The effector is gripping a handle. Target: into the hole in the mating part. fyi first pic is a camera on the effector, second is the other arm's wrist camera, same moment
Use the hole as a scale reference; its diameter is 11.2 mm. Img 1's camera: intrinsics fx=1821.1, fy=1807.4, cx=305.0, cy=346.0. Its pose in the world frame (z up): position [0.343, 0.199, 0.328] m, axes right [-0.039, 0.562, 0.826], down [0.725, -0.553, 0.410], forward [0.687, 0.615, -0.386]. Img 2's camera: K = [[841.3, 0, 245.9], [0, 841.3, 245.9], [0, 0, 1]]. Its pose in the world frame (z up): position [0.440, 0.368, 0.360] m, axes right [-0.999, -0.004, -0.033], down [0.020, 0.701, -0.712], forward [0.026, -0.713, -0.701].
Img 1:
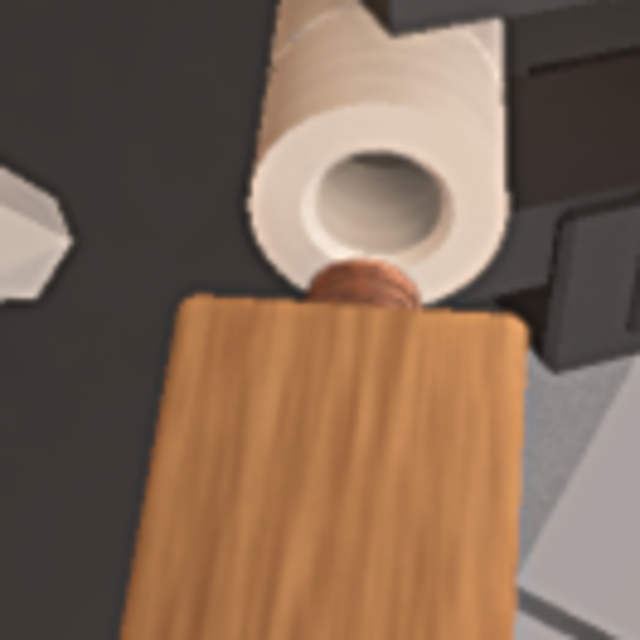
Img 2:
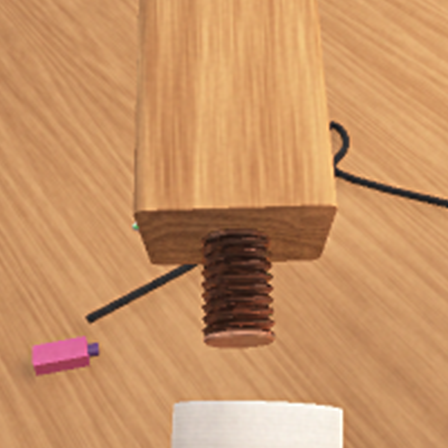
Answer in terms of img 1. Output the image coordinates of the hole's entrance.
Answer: (377, 211)
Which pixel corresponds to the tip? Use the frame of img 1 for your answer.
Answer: (362, 298)
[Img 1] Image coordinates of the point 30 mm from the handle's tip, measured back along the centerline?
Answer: (332, 581)
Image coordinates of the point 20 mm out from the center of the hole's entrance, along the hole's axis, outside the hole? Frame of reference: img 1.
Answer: (368, 363)
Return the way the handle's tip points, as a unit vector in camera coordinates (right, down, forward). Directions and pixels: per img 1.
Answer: [0.09, -0.70, 0.71]
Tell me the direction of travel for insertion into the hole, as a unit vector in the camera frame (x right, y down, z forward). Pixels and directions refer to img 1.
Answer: [0.07, -0.65, 0.76]
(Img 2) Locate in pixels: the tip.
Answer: (239, 342)
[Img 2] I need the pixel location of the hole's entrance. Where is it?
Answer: (258, 408)
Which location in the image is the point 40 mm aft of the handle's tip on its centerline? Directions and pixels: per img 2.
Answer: (229, 72)
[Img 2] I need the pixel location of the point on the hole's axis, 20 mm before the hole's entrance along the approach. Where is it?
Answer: (262, 258)
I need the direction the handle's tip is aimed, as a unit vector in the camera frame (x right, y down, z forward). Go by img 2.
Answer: [0.04, 0.96, -0.29]
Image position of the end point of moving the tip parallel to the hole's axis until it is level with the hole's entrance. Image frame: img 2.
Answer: (236, 408)
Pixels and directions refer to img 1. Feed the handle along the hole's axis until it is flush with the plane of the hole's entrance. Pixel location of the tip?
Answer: (367, 236)
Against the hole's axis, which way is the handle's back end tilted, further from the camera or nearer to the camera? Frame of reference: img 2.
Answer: further
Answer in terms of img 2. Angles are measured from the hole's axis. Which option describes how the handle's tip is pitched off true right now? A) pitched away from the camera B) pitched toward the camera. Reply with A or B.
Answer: B
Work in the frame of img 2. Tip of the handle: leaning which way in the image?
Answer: Right
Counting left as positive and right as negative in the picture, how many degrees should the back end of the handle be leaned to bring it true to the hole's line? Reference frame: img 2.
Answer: -4.1°
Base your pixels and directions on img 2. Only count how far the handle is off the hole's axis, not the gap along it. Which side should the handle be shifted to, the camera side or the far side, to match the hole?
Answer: The camera side, 0.8 mm.
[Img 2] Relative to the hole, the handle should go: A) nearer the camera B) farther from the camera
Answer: A
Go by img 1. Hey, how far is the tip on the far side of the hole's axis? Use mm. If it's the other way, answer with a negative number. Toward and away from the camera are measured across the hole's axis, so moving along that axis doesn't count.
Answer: +2.8
